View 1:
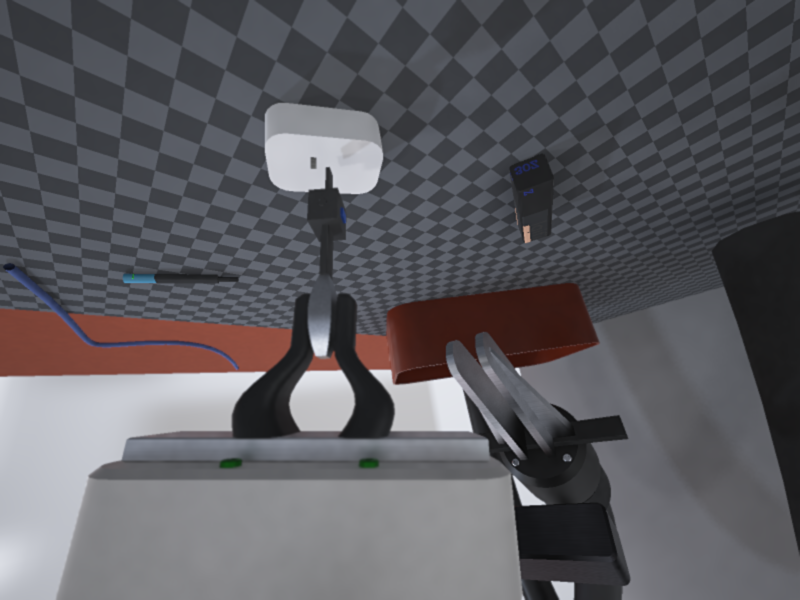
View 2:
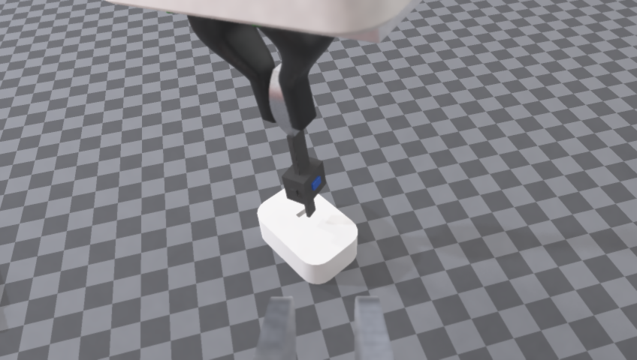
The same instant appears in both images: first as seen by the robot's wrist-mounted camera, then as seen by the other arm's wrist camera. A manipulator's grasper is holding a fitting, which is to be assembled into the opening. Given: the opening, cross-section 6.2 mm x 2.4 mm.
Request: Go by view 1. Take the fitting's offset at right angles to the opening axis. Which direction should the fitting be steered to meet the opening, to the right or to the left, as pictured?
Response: It should be steered to the left.
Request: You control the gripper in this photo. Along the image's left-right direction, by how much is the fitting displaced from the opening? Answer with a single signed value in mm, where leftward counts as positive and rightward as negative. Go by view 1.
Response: -6.0 mm
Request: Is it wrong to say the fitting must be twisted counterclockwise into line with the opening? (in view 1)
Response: Yes
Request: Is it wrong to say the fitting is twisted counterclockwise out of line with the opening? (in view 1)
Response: No
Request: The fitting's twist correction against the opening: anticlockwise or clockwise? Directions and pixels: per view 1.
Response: The twist correction is clockwise.
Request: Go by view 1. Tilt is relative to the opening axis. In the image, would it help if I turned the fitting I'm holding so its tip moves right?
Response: No
